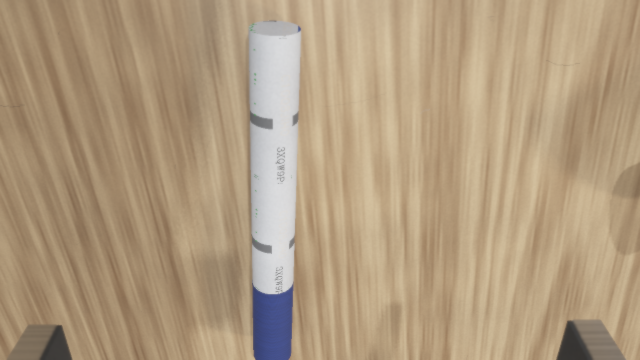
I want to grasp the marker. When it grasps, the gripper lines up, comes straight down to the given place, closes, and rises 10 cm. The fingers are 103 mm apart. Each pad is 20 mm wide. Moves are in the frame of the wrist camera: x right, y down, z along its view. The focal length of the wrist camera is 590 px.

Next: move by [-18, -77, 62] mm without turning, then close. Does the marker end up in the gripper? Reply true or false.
true

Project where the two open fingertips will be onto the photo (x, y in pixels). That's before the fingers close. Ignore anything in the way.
[98, 56] and [423, 55]

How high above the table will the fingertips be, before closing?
5 mm

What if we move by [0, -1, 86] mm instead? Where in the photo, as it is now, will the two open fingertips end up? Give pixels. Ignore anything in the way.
[173, 281] and [460, 279]

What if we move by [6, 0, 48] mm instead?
[162, 308] and [512, 305]

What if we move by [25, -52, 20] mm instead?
[207, 121] and [625, 119]

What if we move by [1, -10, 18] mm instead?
[107, 294] and [530, 290]

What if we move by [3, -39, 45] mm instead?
[149, 176] and [506, 173]
